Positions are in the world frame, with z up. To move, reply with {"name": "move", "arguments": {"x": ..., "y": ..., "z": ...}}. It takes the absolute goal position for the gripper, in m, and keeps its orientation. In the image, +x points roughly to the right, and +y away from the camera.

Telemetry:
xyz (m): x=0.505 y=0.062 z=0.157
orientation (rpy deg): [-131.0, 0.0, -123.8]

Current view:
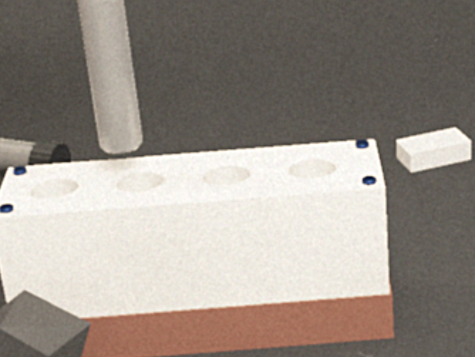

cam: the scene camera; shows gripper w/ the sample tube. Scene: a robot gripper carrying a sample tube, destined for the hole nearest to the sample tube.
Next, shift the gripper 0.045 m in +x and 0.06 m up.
{"name": "move", "arguments": {"x": 0.550, "y": 0.062, "z": 0.217}}
